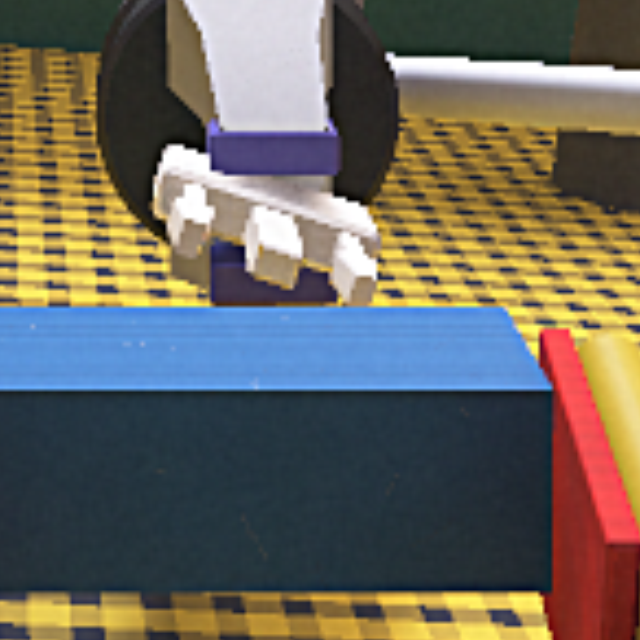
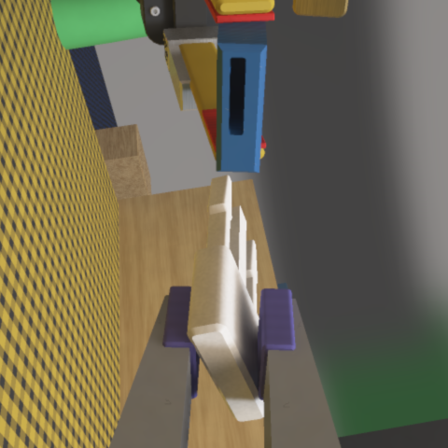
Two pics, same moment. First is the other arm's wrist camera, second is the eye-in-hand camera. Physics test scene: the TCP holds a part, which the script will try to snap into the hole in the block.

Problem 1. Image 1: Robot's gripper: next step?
Turn the part 18 deg clockwise, as seen from its tail end. Move the part 2 mm to the right. Then slide it straight in.

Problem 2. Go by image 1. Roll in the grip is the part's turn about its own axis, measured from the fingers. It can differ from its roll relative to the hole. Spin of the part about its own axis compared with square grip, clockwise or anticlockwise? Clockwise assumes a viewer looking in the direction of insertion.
anticlockwise
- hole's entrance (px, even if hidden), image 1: (306, 399)
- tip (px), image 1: (276, 266)
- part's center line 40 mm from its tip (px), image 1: (263, 210)
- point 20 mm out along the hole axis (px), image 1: (300, 346)
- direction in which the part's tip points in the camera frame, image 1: [0.03, 0.08, -1.00]
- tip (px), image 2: (234, 214)
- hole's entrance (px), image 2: (236, 98)
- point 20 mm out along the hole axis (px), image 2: (236, 128)
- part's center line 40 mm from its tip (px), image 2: (231, 340)
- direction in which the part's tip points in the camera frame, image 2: [0.01, -0.66, 0.75]
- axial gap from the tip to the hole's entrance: 59 mm
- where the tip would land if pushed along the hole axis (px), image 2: (237, 103)
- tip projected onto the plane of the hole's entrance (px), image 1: (284, 396)

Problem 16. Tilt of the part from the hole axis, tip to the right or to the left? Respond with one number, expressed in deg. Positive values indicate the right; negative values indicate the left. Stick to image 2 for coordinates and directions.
0
